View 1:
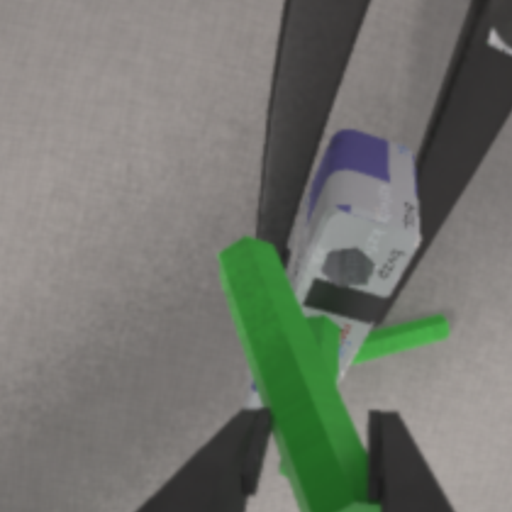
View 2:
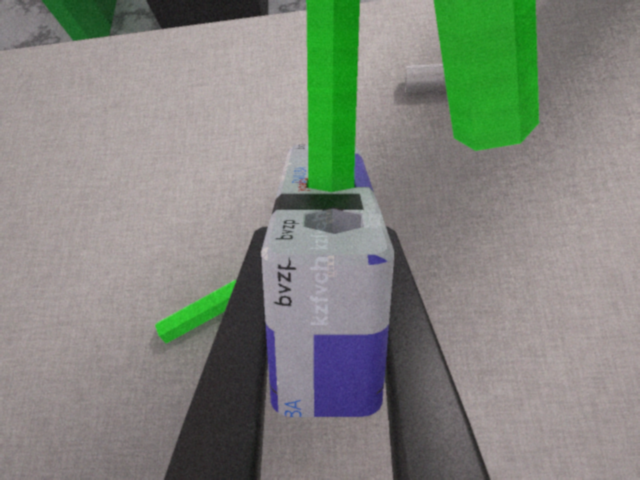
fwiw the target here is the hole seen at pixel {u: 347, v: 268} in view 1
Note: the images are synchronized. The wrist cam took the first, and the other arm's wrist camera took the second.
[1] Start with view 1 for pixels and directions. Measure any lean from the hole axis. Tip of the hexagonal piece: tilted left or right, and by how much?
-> Left by 20°

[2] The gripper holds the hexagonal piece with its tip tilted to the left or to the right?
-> The tip is tilted to the left.

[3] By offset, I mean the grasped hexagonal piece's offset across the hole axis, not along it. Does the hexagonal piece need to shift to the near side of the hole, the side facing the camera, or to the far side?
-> far

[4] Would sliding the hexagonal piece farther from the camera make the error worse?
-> No

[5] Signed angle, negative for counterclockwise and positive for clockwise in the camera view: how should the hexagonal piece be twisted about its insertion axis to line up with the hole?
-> 15°

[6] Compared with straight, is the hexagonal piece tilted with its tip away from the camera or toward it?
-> It's tilted with its tip away from the camera.

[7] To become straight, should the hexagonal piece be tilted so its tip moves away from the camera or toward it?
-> It should be tilted so its tip moves toward the camera.
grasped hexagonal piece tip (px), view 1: [246, 261]
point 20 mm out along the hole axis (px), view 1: [345, 319]
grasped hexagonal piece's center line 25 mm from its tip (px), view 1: [272, 328]
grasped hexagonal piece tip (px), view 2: [495, 130]
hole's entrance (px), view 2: [333, 219]
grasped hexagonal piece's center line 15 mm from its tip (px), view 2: [487, 48]
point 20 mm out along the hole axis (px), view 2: [334, 132]
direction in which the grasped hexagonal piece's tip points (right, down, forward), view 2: [0.30, 0.77, 0.56]
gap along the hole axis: 22.9 mm
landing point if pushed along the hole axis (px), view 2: [476, 242]
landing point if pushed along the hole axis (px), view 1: [257, 204]

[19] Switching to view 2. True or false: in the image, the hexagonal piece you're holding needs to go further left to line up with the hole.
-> True

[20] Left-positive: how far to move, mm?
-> 31.1 mm

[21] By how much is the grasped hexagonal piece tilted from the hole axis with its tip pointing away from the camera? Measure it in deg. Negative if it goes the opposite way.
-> 14

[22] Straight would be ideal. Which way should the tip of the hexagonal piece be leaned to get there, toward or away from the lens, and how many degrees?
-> Toward the lens, 14°
